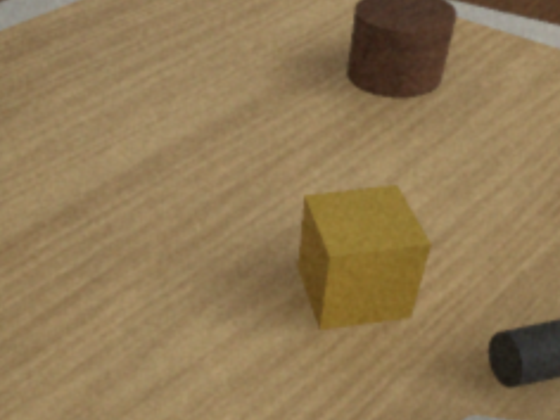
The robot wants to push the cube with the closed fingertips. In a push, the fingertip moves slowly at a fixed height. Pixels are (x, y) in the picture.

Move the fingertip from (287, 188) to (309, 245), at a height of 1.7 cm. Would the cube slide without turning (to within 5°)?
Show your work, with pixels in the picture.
In the picture, it goes mostly down.
The center of mass is at (358, 257). Projected to the push's height, it's at (359, 250).
The push's line passes left of the center of mass.
Pushing down, left of the center of mass, turns it counterclockwise.
Answer: No.
